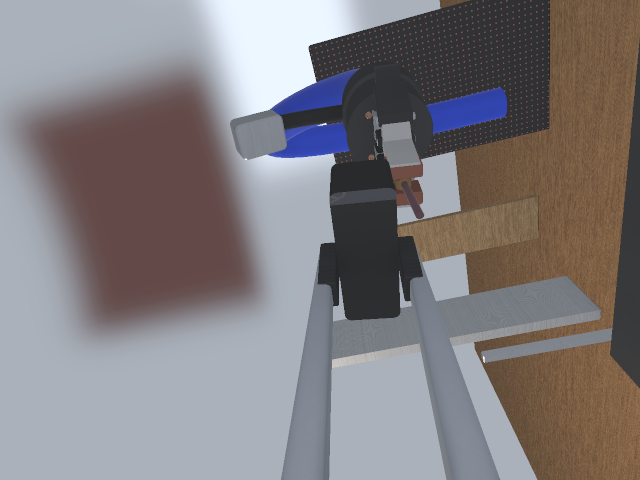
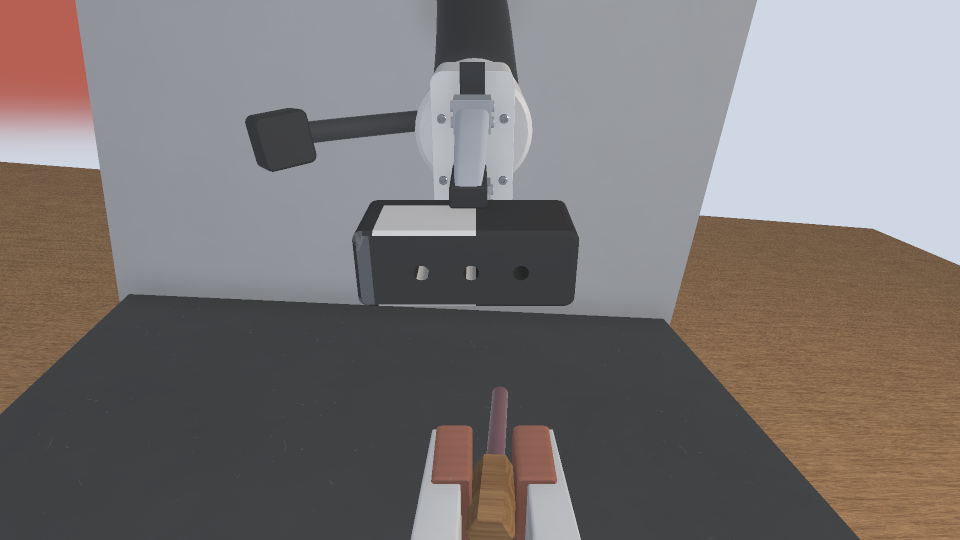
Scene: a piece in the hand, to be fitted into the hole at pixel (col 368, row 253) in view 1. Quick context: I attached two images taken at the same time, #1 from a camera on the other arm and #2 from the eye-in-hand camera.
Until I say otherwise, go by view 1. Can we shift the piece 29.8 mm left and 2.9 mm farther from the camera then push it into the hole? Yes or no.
No. Swing the piece's tail end 6 degrees right and 5 degrees farther from the camera, pivoting on its tip. Then make that move, and slide it straight in.

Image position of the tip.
(420, 216)

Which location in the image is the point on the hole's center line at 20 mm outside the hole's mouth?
(366, 232)

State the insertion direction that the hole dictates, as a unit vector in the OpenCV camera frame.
[-0.05, 0.56, -0.82]

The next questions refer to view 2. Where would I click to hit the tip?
(500, 392)

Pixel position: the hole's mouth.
(520, 273)

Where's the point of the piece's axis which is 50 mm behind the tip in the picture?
(491, 517)

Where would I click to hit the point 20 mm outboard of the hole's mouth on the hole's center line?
(525, 305)

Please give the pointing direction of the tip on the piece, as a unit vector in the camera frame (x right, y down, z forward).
[0.07, -0.33, 0.94]

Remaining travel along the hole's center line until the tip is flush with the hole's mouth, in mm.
21.1 mm

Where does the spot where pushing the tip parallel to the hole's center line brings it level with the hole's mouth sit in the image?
(498, 351)

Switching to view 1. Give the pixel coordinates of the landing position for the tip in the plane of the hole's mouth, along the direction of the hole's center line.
(427, 238)
